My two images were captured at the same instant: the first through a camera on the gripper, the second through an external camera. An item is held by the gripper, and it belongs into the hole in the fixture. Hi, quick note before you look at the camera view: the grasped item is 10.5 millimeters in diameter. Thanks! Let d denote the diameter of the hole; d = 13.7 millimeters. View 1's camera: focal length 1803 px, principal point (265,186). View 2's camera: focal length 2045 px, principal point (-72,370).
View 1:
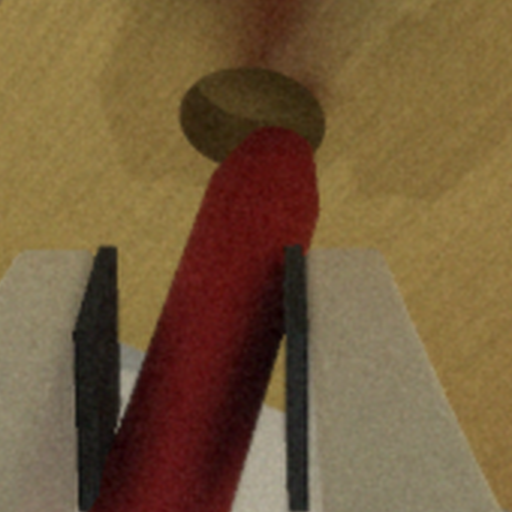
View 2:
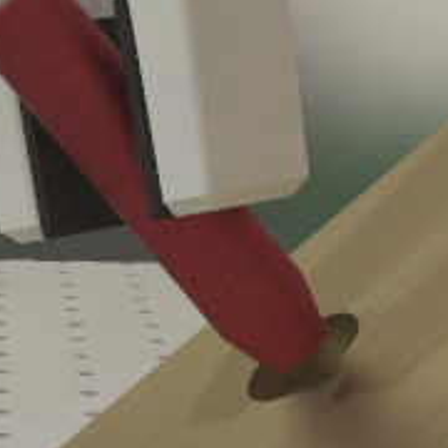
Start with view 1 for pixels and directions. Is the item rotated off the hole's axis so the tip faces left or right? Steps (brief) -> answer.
Tip at (278,153)
30 mm back along its center line: (196,400)
If it were straight, that would be at (242,416)
The difference has a component of 47.7 px left
At about 12.33 px/mm, that's 47.7 / 12.33 = 3.9 mm
Its tail end leans asin(3.9 / 30) = 7° that way, so its tip points right
Answer: right
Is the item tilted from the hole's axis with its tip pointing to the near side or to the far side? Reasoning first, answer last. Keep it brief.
If it were straight, the item would be seen about 46° from end-on
It's seen about 44° from end-on
Its tail end leans 46 - 44 = 2° to the near side, so its tip points to the far side
Answer: far side
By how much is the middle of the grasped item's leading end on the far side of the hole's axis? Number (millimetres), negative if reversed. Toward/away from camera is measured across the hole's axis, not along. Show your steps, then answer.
View 1: tip at (278,153), hole at (252,121)
View 2: tip at (300,351), hole at (302,356)
Let g be the gap along the axis, d the offset away from view 1's camera, and s the offset to the right in view 1
s ≈ 2.9 mm
In view 1 it looks 2.6 mm out along the axis: 0.71 g + 0.71 d - 0.01 s = 2.6
In view 2 it looks 0.5 mm out along the axis: 0.92 g - 0.22 d - 0.32 s = 0.5
Solving: g = 2.0 mm, d = 1.7 mm
Answer: 1.7
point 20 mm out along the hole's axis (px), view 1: (226,285)
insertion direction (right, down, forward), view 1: [0.10, -0.72, 0.68]
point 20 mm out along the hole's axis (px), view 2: (191,211)
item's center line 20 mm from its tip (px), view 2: (177,204)
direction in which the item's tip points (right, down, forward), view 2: [0.65, 0.74, 0.16]
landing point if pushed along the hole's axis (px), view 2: (311,365)
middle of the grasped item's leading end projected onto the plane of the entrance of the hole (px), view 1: (280,139)
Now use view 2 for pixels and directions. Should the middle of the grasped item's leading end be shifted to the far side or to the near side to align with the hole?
far side
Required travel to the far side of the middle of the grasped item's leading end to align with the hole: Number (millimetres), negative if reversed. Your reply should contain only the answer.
3.3
